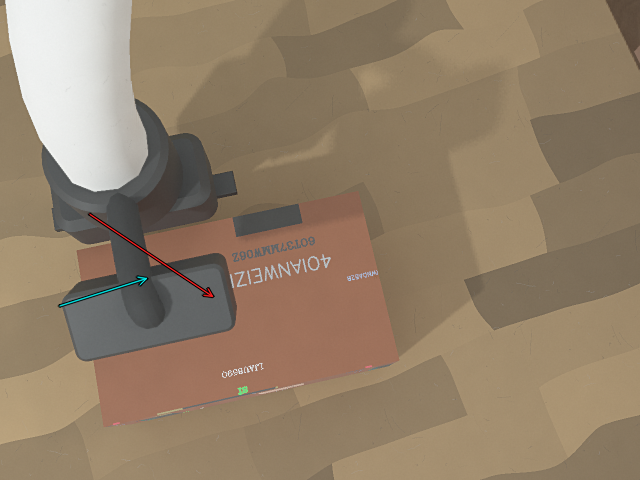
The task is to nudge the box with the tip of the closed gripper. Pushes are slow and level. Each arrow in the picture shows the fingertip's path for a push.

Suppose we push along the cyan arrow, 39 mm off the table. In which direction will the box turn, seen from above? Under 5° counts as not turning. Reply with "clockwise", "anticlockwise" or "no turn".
clockwise
